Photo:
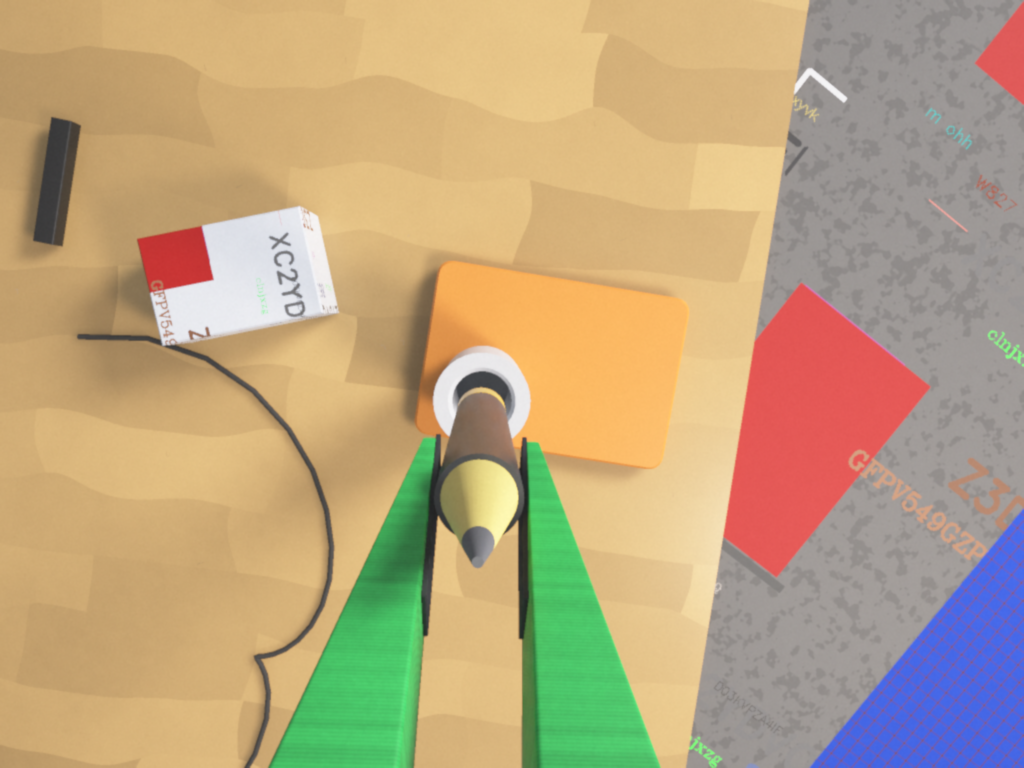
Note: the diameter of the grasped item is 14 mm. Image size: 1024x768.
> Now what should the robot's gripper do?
It's lined up and straight, so push it straight in.
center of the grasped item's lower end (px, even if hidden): [481, 411]
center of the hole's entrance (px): [481, 401]
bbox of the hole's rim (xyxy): [451, 371, 511, 430]
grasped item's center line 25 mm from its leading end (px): [480, 422]
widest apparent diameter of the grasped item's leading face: 41 px
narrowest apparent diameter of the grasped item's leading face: 40 px
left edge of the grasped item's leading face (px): [460, 411]
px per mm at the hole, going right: 3.1
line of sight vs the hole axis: 6°
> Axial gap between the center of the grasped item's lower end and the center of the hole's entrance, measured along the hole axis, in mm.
Hard to tell when looking along the axis: roughly 13 to 40 mm. A look from the side would help.
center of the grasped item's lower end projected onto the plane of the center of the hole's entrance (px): [481, 401]
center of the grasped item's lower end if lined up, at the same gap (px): [481, 411]
